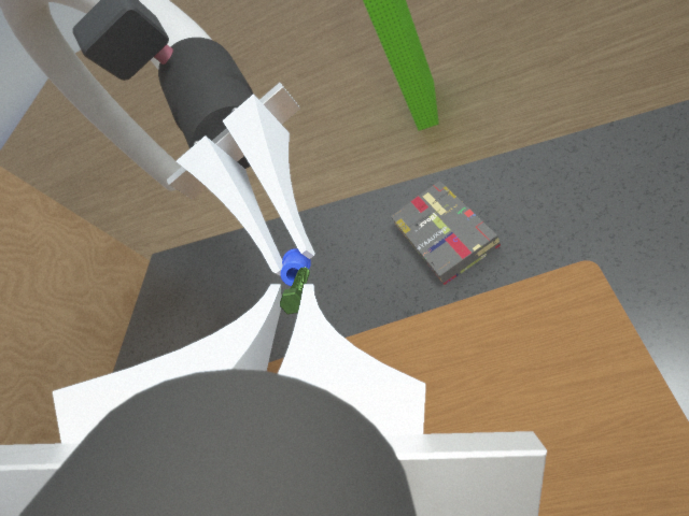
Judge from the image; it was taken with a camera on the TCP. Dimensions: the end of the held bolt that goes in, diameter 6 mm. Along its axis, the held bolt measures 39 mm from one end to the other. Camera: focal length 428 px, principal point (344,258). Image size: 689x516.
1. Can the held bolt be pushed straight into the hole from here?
No. Tilt the held bolt's tail end 4 degrees right and 6 degrees toward the camera, pivoting on its tip. Shift the held bolt 5 mm left and 3 mm away from the camera. Then slide it straight in.

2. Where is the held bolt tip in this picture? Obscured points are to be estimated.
(304,272)

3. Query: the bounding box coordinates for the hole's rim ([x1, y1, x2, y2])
[286, 267, 300, 280]

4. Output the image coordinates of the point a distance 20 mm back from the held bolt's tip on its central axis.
(297,287)

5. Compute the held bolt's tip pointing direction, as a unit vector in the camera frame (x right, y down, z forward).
[0.05, -0.31, 0.95]

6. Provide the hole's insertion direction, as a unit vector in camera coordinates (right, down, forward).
[-0.04, -0.22, 0.97]

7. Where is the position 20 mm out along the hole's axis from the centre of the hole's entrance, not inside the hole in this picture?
(290,285)

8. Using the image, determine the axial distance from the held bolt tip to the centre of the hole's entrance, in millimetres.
2 mm

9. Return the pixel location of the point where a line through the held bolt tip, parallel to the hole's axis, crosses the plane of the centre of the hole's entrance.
(304,271)

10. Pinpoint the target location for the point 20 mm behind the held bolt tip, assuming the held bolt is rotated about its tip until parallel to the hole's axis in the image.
(302,283)
